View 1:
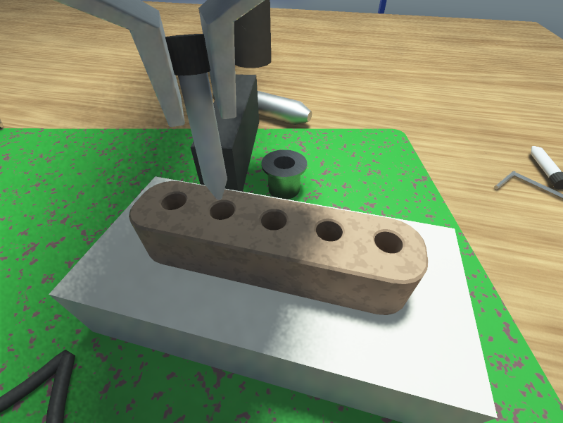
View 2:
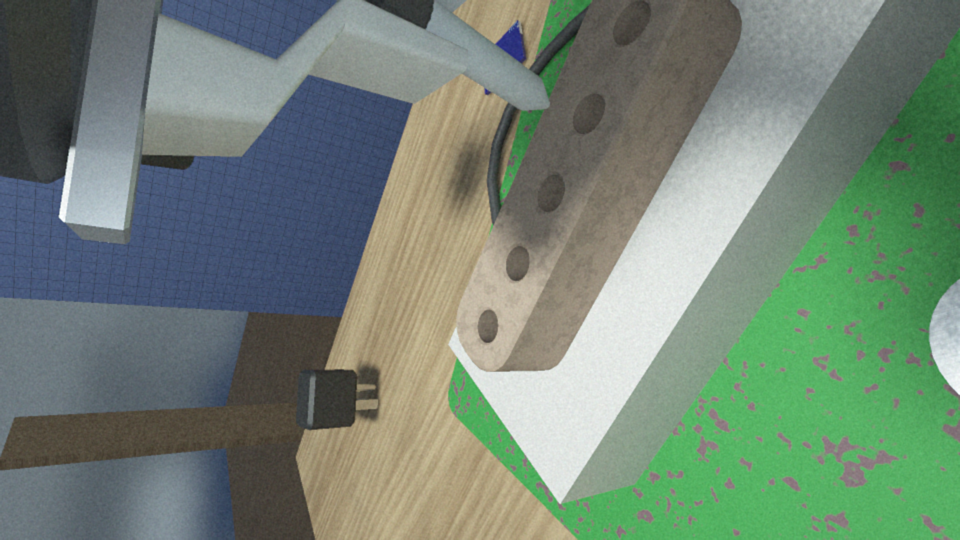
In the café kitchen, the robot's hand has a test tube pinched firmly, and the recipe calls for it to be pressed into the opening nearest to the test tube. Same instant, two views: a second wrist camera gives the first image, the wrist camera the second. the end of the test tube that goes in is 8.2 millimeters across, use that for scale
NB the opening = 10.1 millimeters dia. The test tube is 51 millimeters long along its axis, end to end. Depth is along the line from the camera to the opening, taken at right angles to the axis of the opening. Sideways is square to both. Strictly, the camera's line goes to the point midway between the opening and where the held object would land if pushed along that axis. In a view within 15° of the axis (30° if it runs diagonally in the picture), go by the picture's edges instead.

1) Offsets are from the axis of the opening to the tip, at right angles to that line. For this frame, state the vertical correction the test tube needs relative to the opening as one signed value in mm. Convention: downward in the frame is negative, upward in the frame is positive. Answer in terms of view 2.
+2.2 mm
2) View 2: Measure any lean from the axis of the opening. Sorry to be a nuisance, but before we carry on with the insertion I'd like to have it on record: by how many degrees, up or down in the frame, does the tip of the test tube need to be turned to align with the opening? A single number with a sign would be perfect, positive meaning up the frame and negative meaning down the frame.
+6°
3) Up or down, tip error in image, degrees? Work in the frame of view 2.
Down 6°
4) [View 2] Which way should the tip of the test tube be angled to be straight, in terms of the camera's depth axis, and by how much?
Toward the camera, 9°
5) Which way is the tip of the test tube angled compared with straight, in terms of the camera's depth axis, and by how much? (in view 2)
Away from the camera, 9°
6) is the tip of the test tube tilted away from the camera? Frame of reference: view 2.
yes
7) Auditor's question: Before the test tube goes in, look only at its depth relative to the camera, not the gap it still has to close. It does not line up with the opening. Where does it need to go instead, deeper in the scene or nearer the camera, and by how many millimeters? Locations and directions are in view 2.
Nearer the camera, 3.5 mm
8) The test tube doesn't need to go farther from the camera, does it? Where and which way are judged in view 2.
No, it doesn't.
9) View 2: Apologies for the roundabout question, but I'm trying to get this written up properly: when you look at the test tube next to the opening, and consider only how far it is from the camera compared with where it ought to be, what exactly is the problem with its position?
It's too far from the camera
